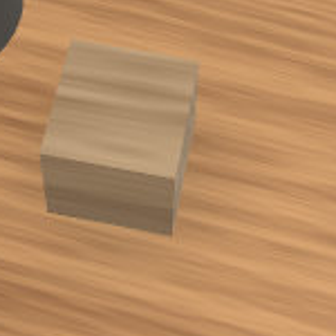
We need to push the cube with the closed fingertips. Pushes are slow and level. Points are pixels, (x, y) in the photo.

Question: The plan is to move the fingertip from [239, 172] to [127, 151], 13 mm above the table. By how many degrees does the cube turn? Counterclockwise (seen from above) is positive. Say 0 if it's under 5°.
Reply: 0
